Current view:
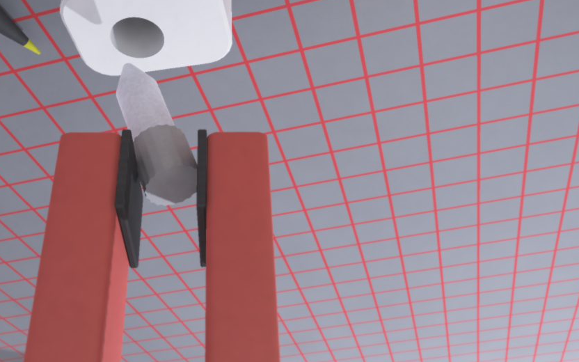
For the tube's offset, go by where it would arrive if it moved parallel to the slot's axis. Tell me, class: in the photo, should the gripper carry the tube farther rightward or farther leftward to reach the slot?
It should carry it farther rightward.

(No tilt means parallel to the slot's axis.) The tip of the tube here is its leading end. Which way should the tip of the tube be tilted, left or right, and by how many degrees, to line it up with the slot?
Right, 18 degrees

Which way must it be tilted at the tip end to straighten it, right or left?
right

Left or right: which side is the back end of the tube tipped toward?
Right

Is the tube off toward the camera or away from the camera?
away from the camera

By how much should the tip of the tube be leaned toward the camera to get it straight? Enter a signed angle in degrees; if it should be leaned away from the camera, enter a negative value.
7°

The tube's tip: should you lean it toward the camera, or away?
toward
